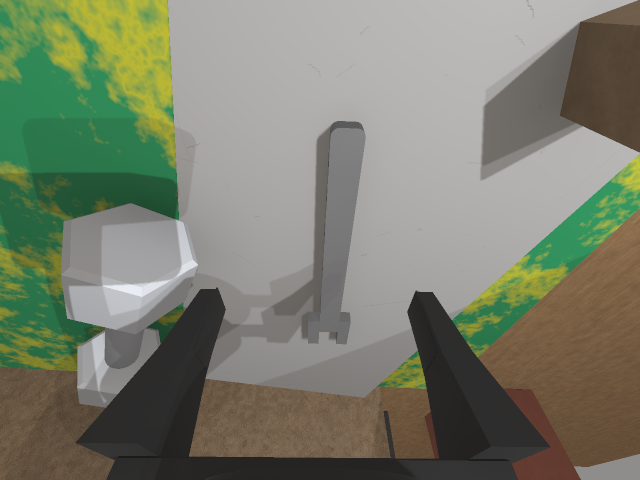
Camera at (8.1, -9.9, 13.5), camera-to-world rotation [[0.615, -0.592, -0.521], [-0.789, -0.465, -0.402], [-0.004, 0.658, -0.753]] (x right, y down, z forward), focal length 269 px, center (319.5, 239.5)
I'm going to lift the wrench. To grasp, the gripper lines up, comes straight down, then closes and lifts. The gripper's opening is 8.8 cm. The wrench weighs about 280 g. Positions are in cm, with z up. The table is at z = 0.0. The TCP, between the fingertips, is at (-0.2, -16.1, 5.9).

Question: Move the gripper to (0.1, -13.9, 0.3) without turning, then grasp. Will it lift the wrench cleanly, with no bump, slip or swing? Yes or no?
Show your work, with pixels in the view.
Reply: Open fingertips: (214, 202) and (365, 205)
Their height above the table: 0.3 cm
Way in: clear.
The fingers overlap it by 0.7 cm from their tips.
Width at the pads: 1.9 cm
Once gripped, the pads press on it head-on.
Weight: about 280 g
Center of mass: (333, 276), 6.1 cm horizontally from the middle of where it's gripped
The pads can hold that.
Answer: Yes
